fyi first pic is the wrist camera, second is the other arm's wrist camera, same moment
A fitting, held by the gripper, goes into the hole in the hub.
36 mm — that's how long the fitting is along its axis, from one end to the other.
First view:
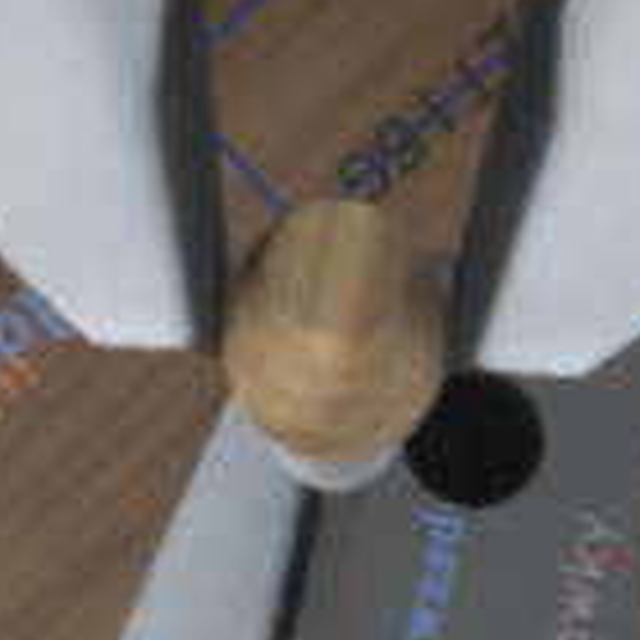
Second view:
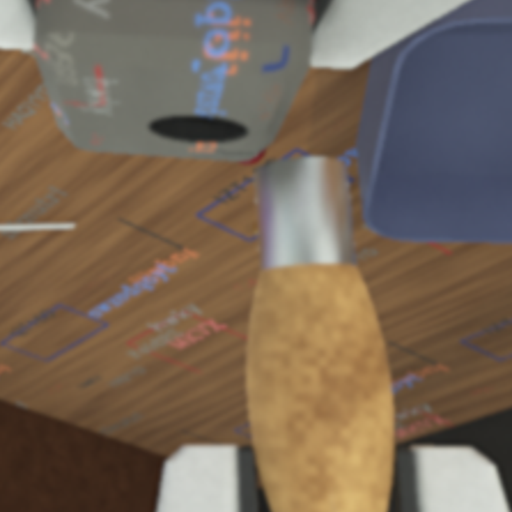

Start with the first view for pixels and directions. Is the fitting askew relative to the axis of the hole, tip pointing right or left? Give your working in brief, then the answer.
Tip at (335, 428)
30 mm back along its center line: (336, 303)
If it were straight, that would be at (396, 314)
The difference has a component of 59.9 px left
At about 17.76 px/mm, that's 59.9 / 17.76 = 3.4 mm
Its back end leans asin(3.4 / 30) = 7° that way, so its tip points right
Answer: right
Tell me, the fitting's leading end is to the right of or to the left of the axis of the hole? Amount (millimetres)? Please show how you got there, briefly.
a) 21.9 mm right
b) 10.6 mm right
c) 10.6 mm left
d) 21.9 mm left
Tip at (335, 428), hole at (472, 437)
Gap along the axis ≈ 4.1 mm
Pushed straight in, it lands at (329, 440)
Its miss has a component of 144.0 px left
Scale that way ≈ 13.53 px/mm
Offset = 144.0 / 13.53 = 10.6 mm
Answer: c
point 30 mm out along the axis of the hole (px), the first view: (568, 329)
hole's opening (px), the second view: (198, 129)
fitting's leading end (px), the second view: (299, 167)
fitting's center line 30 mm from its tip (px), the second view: (325, 479)
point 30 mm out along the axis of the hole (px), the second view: (180, 422)
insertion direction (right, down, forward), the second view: [0.09, -0.97, 0.23]
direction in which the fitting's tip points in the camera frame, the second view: [-0.02, -0.97, 0.25]
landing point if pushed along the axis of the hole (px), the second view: (300, 129)
